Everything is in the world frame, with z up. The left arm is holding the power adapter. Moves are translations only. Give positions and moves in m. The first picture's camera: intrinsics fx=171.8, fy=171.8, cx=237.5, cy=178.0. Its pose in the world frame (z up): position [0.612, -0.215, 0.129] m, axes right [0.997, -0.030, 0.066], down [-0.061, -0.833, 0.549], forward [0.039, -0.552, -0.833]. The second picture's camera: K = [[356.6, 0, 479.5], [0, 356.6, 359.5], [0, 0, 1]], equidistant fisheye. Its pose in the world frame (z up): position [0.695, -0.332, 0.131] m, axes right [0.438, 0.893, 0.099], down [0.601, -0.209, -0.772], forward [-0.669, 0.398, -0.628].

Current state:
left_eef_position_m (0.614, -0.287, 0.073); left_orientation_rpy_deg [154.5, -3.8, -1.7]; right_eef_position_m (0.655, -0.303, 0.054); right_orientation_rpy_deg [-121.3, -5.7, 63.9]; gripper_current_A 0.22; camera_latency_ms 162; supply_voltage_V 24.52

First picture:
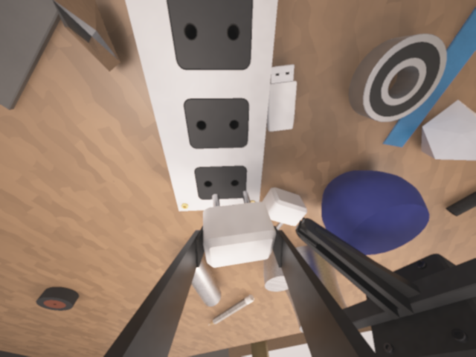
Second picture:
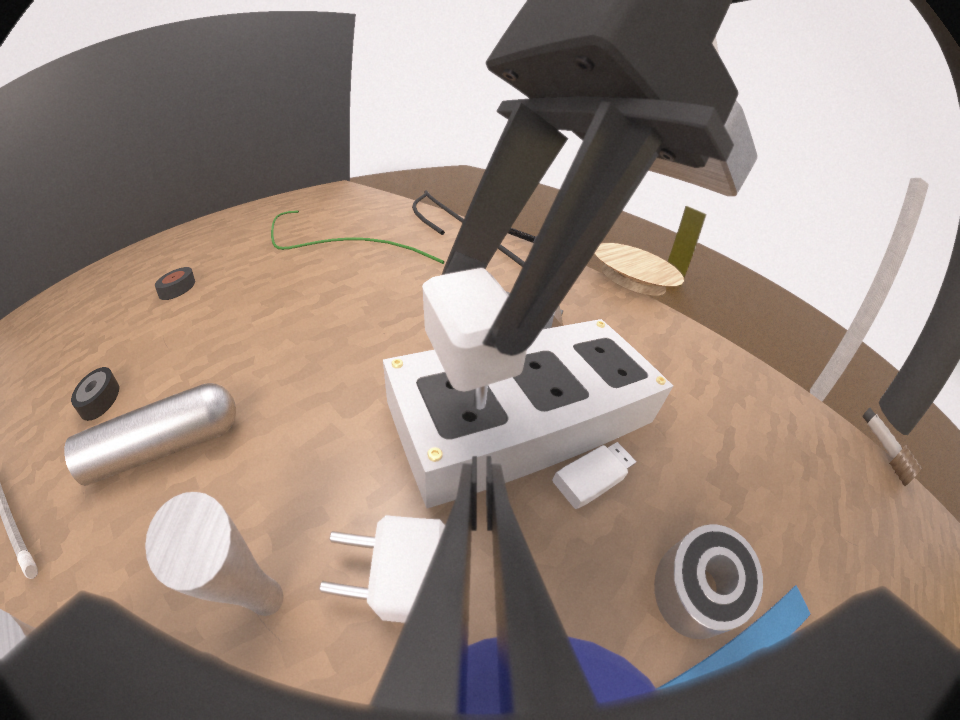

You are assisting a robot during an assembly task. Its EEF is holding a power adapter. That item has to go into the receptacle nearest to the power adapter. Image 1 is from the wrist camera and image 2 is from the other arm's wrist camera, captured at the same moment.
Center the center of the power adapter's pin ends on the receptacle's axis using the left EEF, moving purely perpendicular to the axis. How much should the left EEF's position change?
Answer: (-0.006, 0.000, 0.000)
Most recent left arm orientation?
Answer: [154.5, -3.8, -1.7]
